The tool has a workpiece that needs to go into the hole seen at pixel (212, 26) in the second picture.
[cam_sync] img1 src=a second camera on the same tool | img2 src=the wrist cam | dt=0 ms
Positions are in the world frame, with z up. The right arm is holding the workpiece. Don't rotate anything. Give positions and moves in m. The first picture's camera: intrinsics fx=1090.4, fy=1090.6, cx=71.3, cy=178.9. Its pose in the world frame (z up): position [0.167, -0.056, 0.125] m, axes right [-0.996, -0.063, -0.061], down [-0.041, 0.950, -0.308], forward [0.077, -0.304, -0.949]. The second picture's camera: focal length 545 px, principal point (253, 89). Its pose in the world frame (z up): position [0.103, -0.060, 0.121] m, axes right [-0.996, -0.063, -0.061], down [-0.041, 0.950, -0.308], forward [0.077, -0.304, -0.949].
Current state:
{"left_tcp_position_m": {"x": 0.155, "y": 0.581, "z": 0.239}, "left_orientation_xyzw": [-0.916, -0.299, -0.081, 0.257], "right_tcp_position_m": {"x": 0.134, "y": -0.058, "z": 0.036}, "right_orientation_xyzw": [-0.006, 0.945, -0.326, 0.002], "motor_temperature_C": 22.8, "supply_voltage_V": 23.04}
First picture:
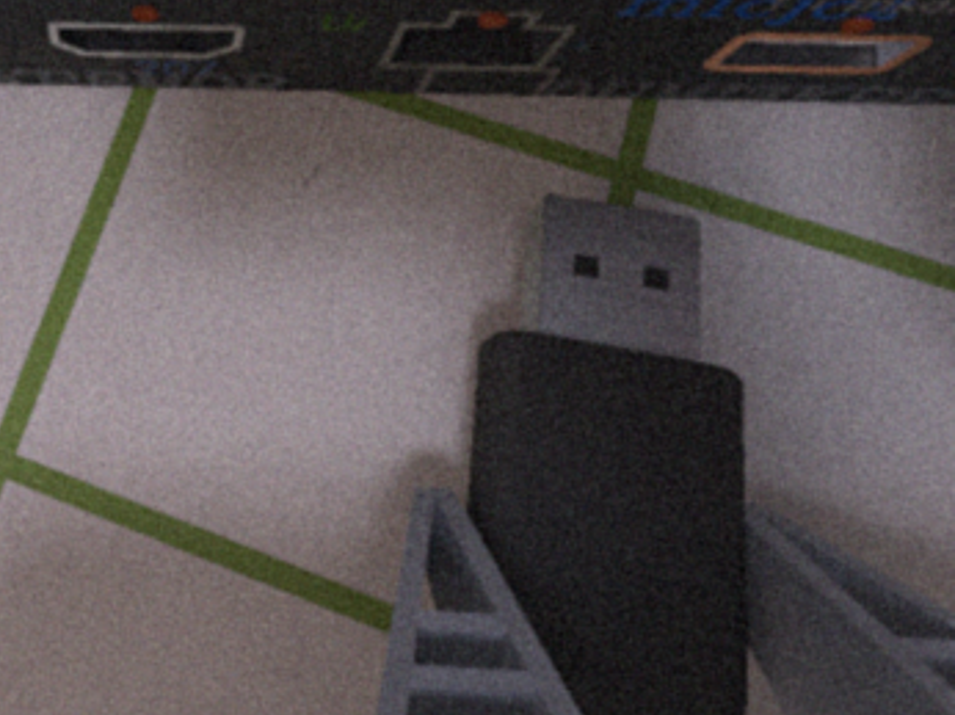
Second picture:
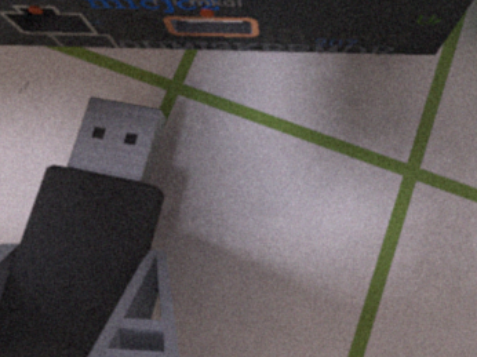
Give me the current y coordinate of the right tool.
-0.058 m
